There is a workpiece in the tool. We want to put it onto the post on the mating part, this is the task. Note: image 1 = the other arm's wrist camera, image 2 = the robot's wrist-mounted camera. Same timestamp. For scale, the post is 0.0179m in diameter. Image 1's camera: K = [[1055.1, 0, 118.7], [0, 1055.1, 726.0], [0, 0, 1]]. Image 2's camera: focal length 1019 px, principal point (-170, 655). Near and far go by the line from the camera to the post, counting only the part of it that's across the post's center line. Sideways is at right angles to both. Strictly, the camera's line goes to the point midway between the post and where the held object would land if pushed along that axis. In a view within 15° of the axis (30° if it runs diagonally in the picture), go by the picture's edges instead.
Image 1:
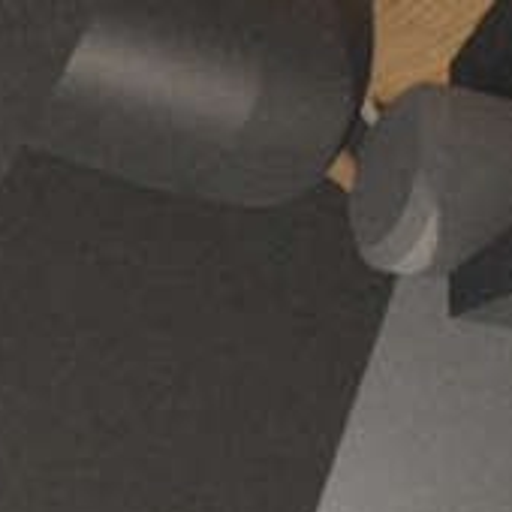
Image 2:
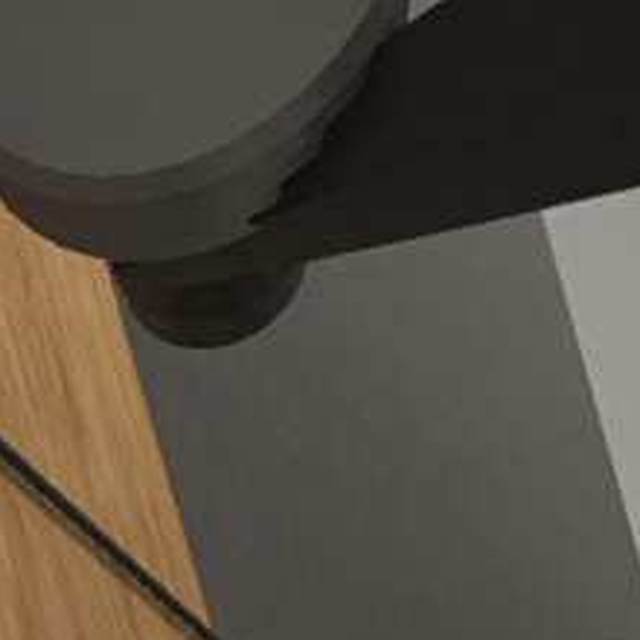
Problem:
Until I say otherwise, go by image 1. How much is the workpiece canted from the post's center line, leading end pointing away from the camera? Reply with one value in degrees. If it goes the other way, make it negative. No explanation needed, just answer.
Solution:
+21

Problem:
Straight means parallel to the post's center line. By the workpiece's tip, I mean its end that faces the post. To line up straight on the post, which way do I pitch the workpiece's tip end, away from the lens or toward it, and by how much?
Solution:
Toward the lens, 21°

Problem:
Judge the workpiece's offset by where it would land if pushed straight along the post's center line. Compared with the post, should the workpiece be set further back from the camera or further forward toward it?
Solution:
Further forward

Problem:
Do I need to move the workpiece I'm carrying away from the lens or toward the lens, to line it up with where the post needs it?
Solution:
I need to move it toward the lens.
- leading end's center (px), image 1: (284, 77)
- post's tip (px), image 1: (383, 175)
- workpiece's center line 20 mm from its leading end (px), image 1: (141, 40)
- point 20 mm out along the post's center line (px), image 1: (207, 141)
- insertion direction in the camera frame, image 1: [0.95, 0.01, 0.30]
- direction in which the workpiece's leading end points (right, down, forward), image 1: [0.80, -0.17, 0.58]
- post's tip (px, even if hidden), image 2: (280, 159)
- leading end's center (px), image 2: (212, 261)
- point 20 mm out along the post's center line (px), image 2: (272, 151)
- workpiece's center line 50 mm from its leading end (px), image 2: (177, 89)
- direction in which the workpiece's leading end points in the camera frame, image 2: [0.41, 0.00, 0.91]
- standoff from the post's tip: 8 mm
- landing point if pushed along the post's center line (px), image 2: (217, 260)
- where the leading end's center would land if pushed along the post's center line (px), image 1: (347, 90)

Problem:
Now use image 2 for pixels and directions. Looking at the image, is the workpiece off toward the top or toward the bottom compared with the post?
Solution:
It's off toward the bottom of the image.
